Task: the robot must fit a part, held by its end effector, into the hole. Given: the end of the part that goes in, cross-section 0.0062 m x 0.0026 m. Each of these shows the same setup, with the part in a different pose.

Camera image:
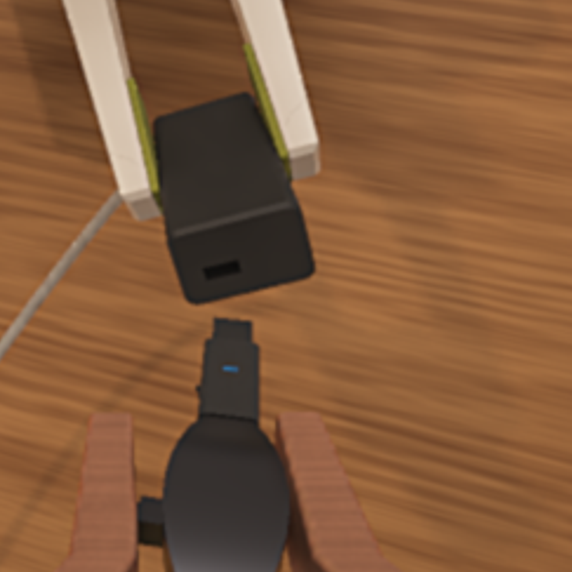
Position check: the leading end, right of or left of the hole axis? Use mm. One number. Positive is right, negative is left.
0
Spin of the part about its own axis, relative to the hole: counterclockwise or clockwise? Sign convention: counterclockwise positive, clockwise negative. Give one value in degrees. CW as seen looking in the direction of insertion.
-16
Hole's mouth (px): (222,270)
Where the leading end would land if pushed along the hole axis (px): (222,276)
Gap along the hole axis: 13 mm

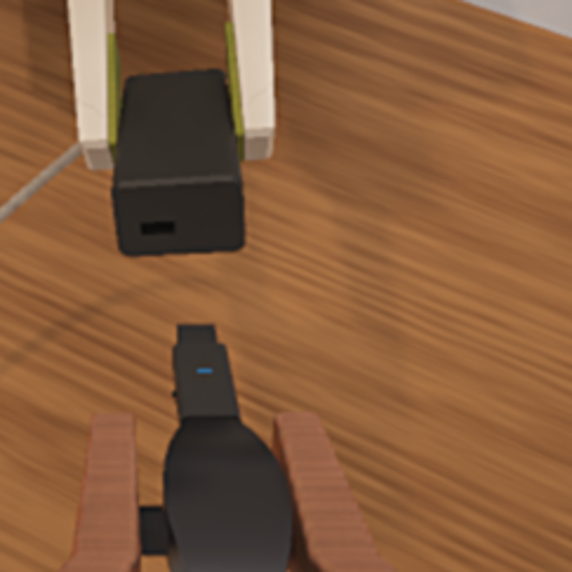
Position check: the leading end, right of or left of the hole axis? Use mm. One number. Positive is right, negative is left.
6
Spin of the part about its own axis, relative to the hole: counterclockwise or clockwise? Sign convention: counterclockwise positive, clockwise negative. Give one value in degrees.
-6
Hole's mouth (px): (157,228)
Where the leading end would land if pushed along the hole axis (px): (191,253)
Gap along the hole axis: 21 mm

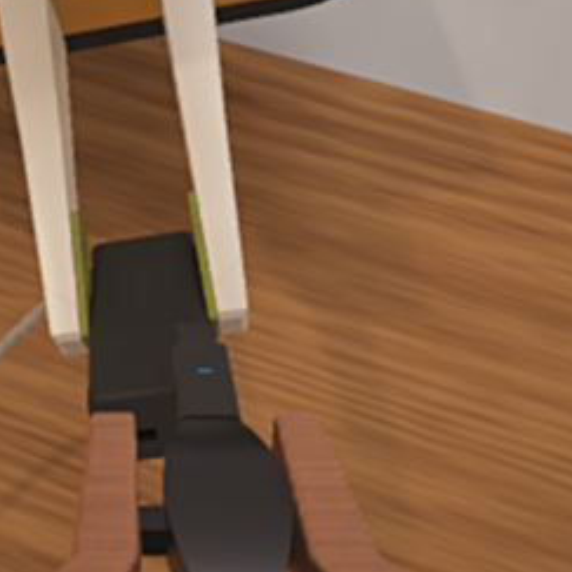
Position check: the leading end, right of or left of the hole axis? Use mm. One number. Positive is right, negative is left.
11
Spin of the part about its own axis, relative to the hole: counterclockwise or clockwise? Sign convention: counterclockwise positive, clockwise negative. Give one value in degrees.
-9
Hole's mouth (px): (139,435)
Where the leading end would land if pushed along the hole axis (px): (194,326)
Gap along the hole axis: 1 mm

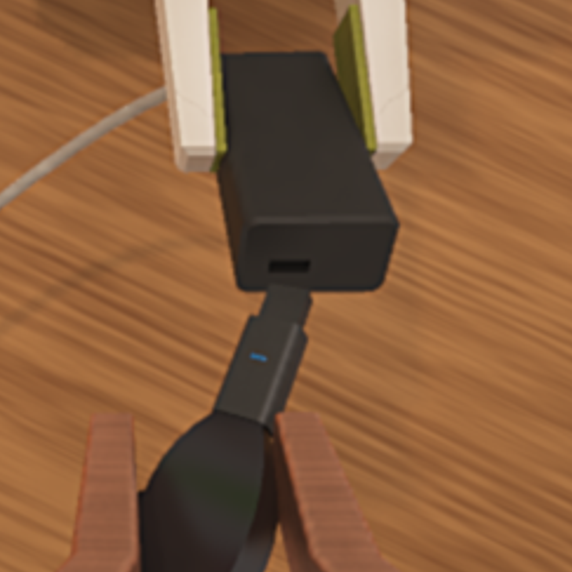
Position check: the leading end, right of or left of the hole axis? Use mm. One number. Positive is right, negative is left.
-1
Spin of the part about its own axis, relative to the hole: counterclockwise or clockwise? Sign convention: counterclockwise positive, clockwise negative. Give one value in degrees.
22
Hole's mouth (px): (289,266)
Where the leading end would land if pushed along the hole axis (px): (284,261)
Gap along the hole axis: 6 mm

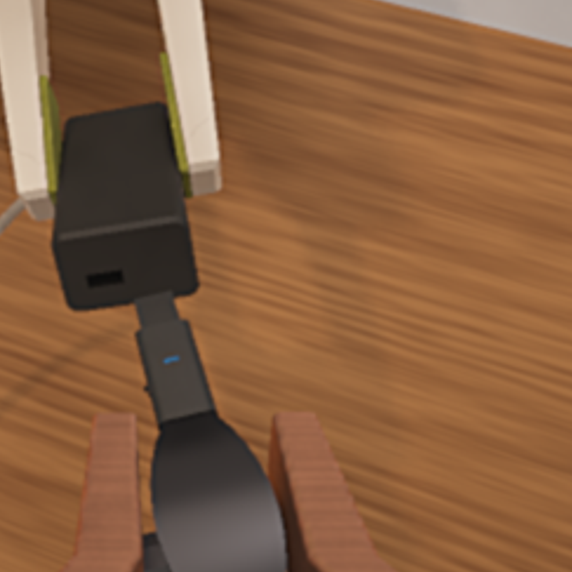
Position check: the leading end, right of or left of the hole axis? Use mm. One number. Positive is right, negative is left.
8
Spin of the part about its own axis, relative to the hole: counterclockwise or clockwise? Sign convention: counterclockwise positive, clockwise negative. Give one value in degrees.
0
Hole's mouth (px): (105,279)
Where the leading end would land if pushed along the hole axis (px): (149,261)
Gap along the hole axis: 11 mm

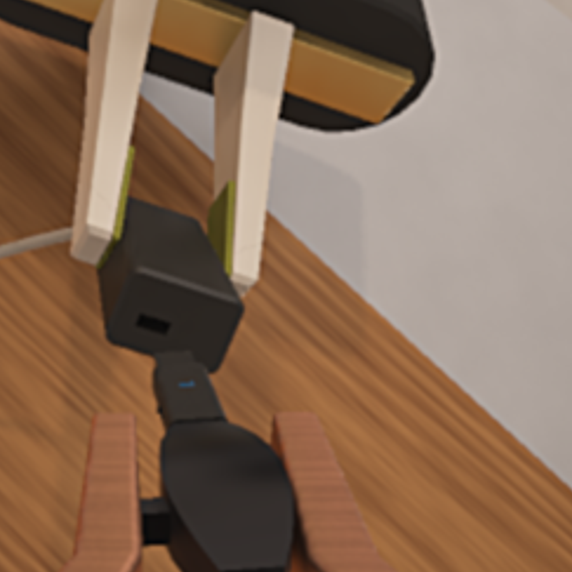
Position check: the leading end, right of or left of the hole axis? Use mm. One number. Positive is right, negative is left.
2
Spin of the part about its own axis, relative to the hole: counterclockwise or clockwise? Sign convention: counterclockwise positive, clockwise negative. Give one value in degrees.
21
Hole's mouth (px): (153,324)
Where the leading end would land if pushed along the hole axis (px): (157,310)
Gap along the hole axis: 19 mm

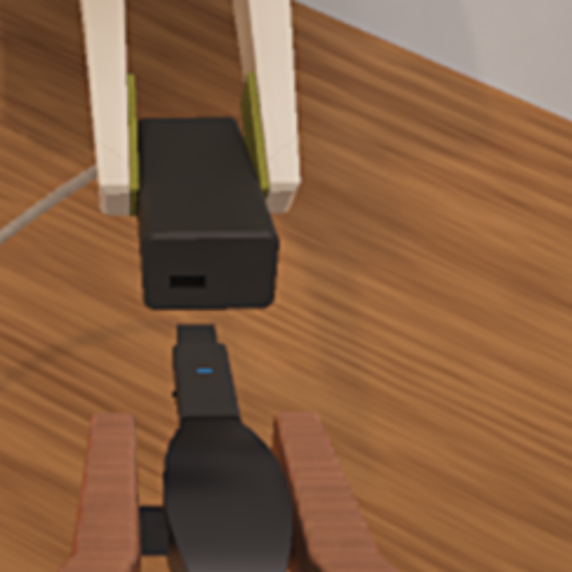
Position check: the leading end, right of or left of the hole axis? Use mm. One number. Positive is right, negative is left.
0
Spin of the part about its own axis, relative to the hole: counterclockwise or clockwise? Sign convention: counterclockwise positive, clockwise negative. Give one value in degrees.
0
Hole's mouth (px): (187,282)
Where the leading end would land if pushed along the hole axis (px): (187,282)
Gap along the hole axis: 13 mm

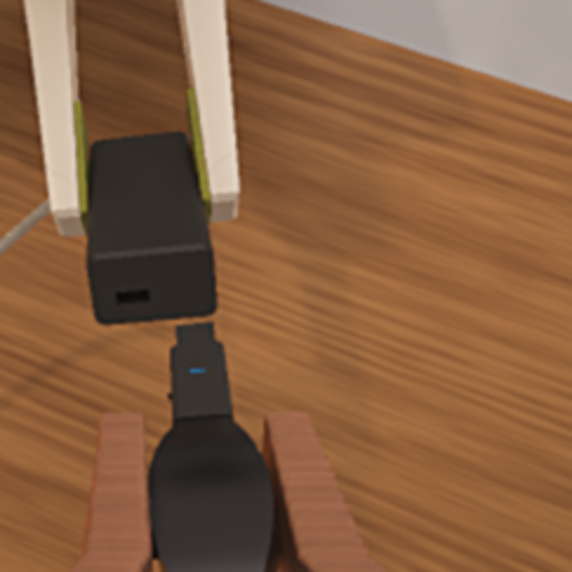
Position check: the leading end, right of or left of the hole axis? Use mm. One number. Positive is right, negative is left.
10
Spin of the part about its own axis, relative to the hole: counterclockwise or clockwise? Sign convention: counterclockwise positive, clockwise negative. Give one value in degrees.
3
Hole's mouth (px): (132,297)
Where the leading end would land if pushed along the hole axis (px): (185,263)
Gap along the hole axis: 18 mm
